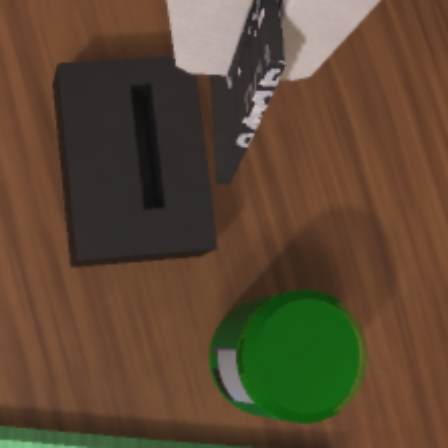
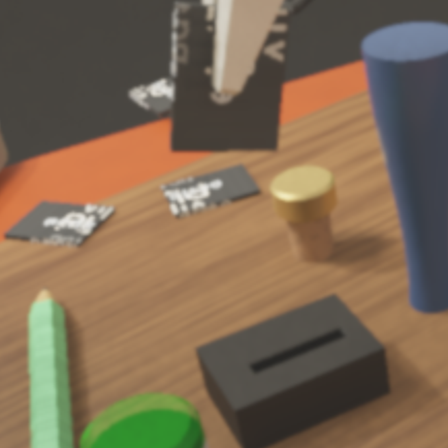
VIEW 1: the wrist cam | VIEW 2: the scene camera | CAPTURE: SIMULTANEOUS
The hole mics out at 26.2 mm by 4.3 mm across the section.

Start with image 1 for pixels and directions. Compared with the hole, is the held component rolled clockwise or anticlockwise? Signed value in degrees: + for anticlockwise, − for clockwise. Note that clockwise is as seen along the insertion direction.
-8
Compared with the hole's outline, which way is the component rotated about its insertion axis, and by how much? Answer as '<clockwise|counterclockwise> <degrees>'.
clockwise 8
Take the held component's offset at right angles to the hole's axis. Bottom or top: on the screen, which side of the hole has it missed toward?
bottom
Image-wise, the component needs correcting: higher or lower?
Higher
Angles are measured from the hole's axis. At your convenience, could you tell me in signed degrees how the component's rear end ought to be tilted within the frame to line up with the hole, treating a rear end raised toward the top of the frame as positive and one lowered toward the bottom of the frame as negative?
-15°
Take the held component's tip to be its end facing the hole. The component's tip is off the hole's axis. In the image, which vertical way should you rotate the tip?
Up
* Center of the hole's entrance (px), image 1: (148, 145)
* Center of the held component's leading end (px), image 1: (218, 111)
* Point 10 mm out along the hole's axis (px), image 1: (156, 134)
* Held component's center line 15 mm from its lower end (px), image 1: (239, 55)
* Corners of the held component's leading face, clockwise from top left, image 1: (207, 42), (220, 43), (229, 185), (215, 184)
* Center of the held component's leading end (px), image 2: (224, 150)
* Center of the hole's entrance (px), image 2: (298, 349)
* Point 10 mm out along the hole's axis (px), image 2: (292, 319)
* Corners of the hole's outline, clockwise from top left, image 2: (248, 364), (339, 327), (346, 335), (255, 373)
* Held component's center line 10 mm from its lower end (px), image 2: (227, 107)
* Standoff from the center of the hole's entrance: 60 mm
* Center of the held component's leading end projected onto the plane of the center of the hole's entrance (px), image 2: (268, 360)
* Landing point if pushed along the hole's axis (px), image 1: (150, 184)
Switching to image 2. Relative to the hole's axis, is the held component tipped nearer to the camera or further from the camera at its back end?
Further
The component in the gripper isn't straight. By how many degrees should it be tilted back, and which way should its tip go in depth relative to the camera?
5°, tip away from the camera
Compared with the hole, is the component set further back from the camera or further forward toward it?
Further forward
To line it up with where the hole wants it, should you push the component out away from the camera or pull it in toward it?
Push out
